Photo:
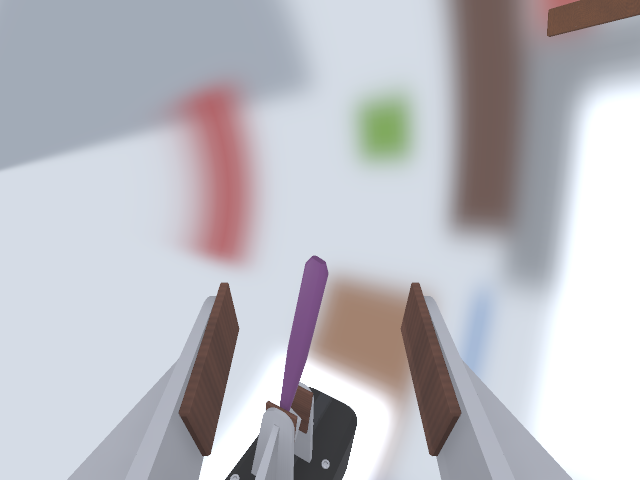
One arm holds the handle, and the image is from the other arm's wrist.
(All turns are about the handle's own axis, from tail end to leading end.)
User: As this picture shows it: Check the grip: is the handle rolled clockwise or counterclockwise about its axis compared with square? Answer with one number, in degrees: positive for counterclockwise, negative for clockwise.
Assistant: -15.7
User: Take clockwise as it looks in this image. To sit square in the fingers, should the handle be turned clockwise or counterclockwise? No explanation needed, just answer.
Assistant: counterclockwise
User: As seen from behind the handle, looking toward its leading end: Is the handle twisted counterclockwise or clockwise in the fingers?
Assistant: counterclockwise
